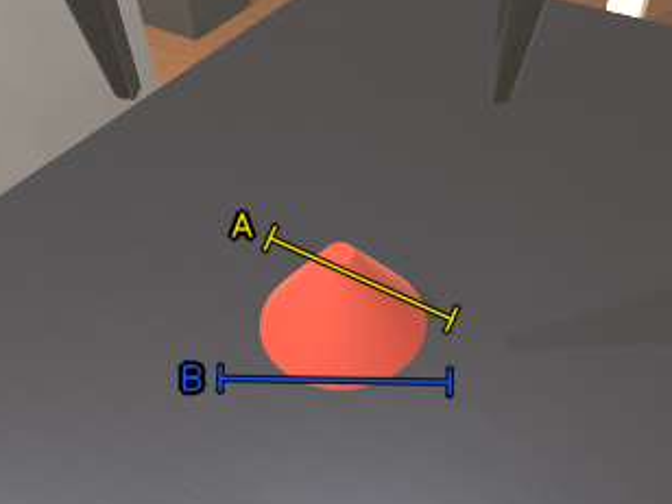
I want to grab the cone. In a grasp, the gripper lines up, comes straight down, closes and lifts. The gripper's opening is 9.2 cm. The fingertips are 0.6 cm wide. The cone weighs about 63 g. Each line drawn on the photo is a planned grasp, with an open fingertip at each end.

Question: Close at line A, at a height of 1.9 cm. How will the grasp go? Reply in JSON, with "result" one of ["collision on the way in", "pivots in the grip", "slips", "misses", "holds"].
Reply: {"result": "slips"}
